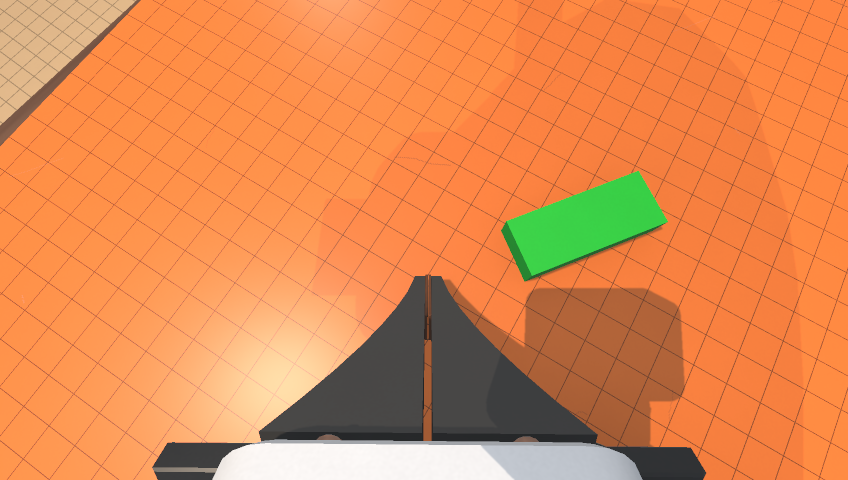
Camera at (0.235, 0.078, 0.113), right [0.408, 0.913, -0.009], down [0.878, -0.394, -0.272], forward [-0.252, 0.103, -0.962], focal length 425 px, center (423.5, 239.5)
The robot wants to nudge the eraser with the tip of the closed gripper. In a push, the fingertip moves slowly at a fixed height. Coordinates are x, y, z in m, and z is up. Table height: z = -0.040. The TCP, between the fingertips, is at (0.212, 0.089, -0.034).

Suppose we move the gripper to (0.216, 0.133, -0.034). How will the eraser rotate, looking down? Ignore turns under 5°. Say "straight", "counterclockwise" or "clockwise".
straight
